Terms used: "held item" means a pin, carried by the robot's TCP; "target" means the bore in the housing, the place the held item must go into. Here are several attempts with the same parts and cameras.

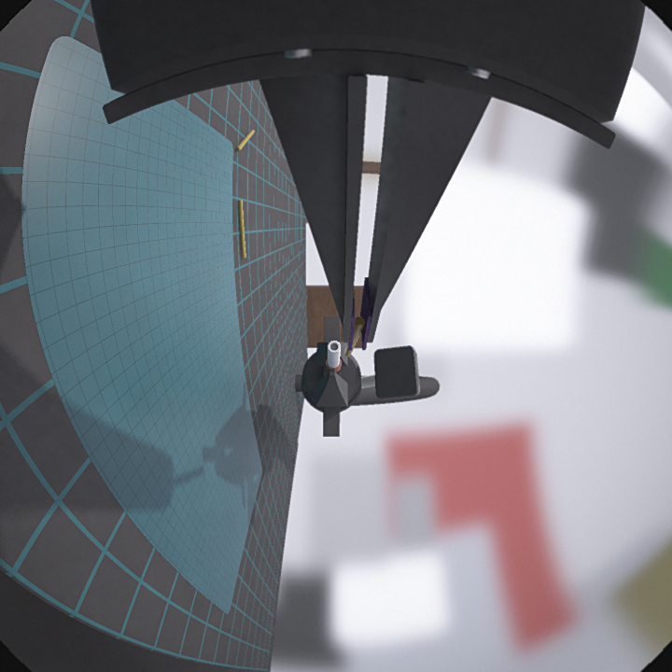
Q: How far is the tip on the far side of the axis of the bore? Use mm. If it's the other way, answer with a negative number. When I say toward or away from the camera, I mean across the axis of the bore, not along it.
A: -4
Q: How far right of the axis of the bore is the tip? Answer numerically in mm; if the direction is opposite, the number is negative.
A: 9
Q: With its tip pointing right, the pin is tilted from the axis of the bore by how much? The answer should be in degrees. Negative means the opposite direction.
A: -2
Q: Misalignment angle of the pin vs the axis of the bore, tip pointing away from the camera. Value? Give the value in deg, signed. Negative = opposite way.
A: 8
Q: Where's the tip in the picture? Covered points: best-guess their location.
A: [347, 353]
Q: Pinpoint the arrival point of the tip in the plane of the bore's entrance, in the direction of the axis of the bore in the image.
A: [347, 353]
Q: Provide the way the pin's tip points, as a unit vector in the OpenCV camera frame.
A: [-0.05, 0.29, 0.96]

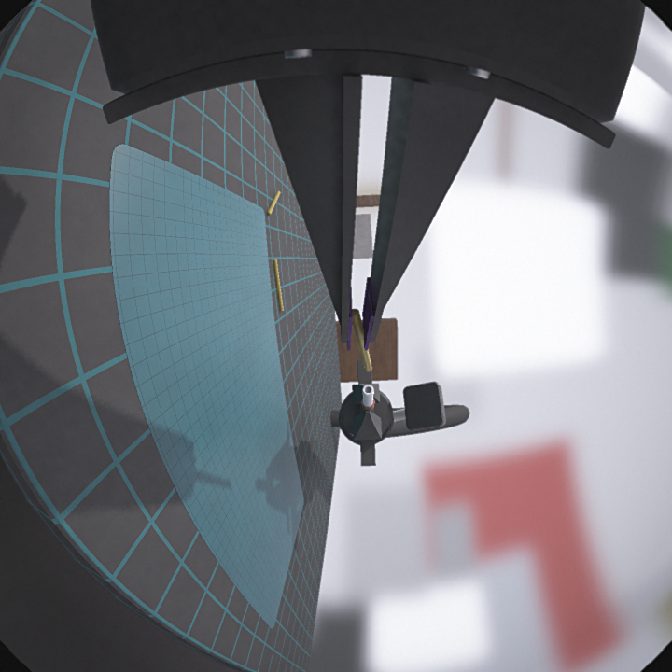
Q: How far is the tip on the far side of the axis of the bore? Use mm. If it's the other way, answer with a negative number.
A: -2
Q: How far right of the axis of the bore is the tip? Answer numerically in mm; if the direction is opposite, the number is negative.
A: 0
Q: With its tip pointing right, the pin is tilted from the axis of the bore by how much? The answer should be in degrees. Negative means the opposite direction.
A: 6
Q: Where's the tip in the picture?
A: [368, 368]
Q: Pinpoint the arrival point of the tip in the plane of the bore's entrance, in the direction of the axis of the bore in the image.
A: [368, 392]
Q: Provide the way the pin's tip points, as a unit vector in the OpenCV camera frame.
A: [0.20, 0.51, 0.84]

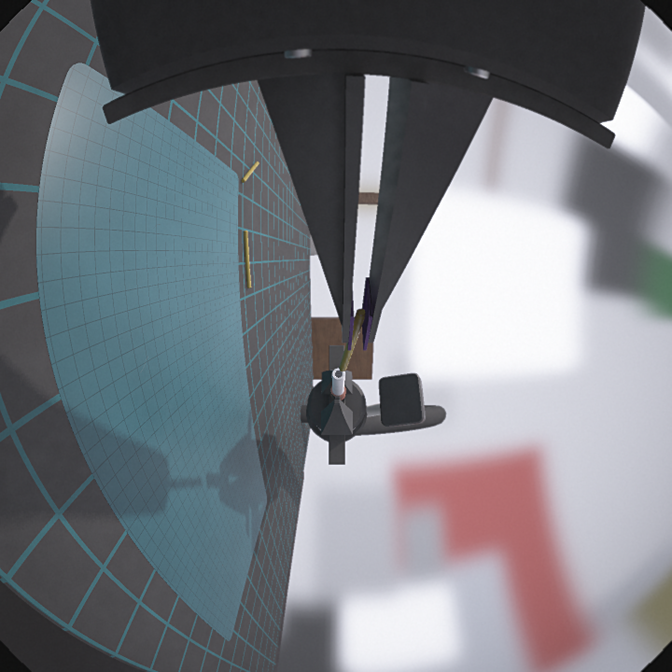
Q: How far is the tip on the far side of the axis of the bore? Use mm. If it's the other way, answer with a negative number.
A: 0
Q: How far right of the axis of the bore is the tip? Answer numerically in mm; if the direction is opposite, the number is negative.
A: 2
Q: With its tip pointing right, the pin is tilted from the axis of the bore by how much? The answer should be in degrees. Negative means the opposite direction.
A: -7
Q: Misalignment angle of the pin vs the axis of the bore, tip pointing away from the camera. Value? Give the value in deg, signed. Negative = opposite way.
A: 0
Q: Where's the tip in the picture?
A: [342, 368]
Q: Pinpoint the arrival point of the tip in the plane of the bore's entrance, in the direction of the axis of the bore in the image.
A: [342, 374]
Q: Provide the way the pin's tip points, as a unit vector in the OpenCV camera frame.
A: [-0.12, 0.51, 0.85]

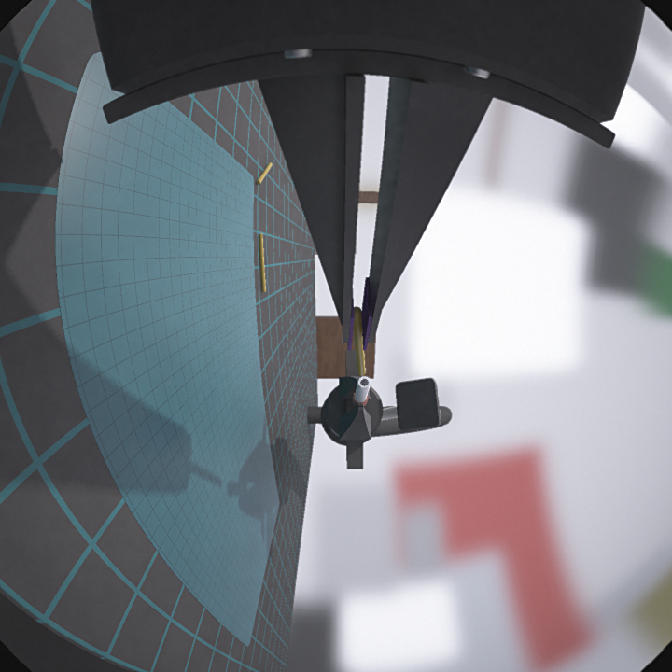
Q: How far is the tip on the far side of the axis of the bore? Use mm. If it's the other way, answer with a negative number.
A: 1
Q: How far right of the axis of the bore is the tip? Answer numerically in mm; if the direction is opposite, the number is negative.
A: -3
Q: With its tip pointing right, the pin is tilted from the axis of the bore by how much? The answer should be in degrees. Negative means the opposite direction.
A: 8
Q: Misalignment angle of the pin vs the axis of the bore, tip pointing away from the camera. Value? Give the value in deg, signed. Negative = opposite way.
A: -2
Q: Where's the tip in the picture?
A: [361, 373]
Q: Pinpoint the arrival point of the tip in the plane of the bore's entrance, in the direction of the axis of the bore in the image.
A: [360, 379]
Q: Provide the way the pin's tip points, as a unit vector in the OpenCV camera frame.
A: [0.12, 0.57, 0.81]

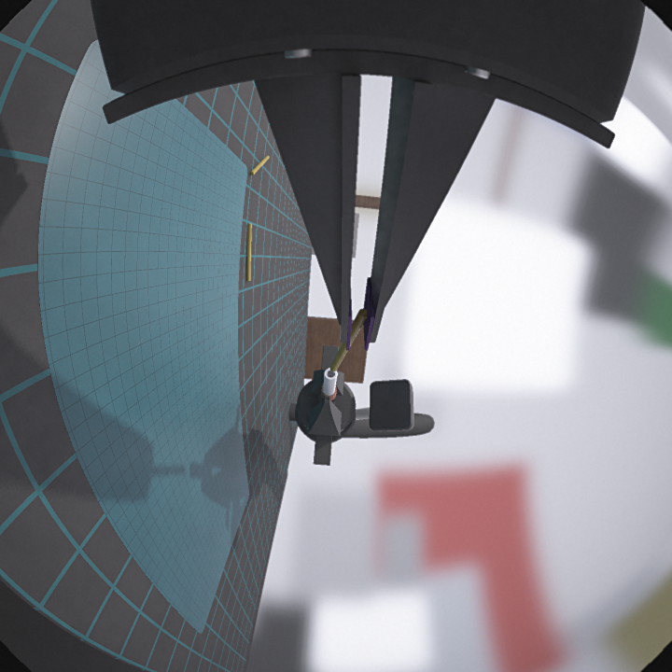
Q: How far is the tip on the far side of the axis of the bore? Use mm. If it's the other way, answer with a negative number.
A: 0
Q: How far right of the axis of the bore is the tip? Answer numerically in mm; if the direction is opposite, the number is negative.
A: 1
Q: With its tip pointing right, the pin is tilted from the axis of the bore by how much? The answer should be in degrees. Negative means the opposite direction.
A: -10
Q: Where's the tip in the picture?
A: [333, 368]
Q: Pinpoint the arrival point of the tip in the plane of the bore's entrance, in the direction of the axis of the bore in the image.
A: [332, 374]
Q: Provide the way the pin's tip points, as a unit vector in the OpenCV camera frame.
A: [-0.23, 0.50, 0.83]
